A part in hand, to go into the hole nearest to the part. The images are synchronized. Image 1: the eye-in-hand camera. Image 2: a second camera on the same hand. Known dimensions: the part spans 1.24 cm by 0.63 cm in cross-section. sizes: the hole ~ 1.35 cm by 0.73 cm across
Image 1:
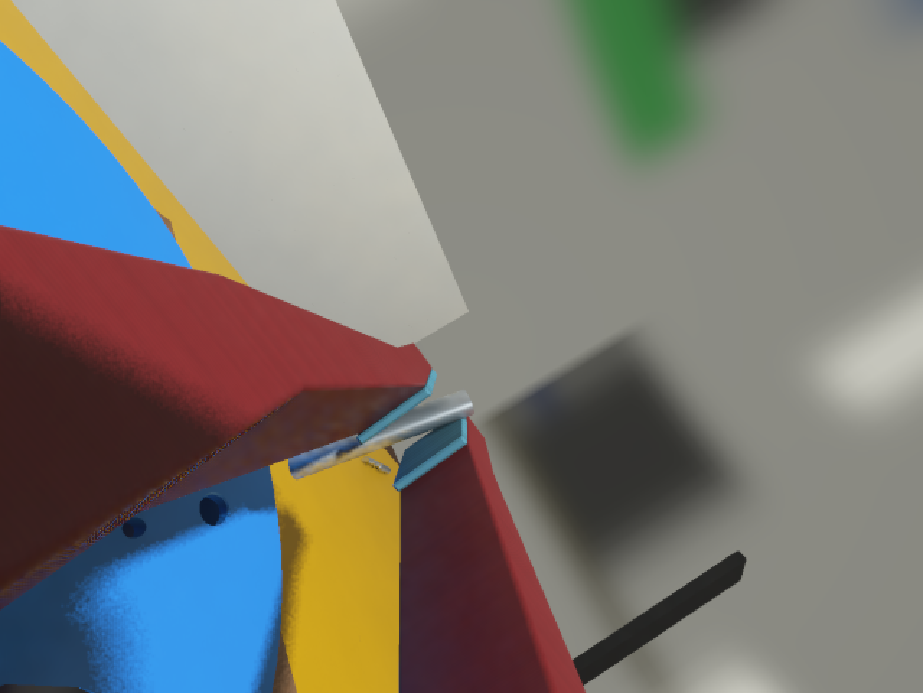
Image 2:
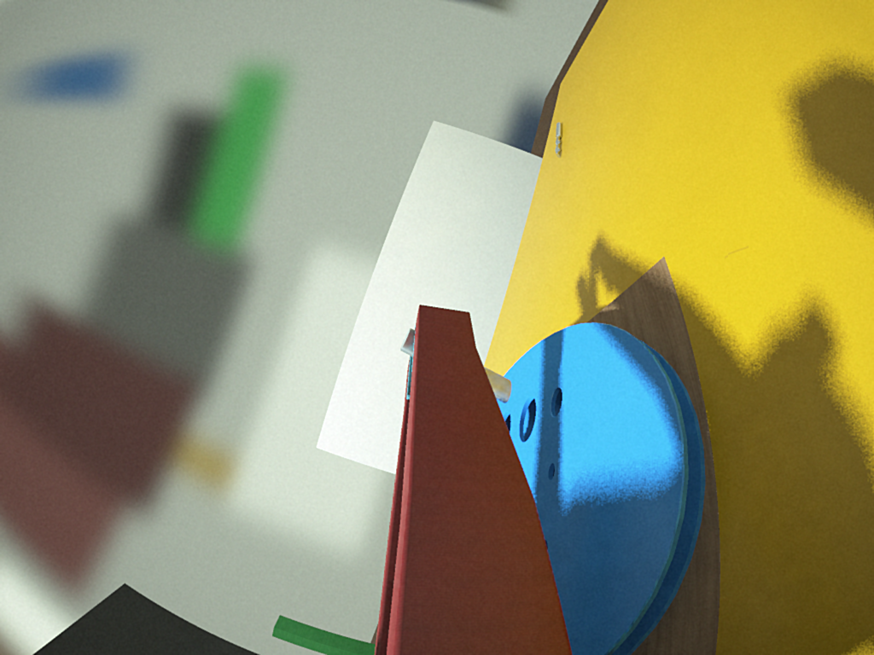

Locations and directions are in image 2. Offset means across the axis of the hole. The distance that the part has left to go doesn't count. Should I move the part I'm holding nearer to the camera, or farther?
I should move it nearer.
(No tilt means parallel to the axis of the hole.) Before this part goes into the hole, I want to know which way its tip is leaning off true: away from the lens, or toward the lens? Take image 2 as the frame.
Toward the lens
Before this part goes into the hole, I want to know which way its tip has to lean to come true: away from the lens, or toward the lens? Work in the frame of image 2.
Away from the lens
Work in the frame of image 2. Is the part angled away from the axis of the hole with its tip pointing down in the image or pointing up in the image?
down
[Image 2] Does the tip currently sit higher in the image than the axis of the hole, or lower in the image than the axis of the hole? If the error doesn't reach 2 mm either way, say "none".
lower
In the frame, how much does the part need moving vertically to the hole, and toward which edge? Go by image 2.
4.2 mm, toward the top edge
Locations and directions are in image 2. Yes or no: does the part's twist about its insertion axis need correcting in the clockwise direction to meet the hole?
Yes
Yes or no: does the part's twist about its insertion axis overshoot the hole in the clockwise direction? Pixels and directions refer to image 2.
No
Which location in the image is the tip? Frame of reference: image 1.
(295, 465)
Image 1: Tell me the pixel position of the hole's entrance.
(215, 509)
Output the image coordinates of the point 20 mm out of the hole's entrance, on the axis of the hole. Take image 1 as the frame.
(296, 479)
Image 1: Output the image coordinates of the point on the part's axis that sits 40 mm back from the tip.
(455, 406)
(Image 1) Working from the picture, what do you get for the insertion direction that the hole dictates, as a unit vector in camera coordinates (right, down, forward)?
[-0.94, 0.34, -0.05]
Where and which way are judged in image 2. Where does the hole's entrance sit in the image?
(556, 401)
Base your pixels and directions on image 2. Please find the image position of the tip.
(506, 391)
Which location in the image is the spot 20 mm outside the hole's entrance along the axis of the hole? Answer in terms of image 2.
(515, 383)
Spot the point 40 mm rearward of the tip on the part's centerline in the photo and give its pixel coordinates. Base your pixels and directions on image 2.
(413, 343)
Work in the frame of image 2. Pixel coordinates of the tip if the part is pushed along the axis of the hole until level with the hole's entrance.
(551, 410)
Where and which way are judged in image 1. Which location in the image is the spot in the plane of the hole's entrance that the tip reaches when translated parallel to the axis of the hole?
(206, 497)
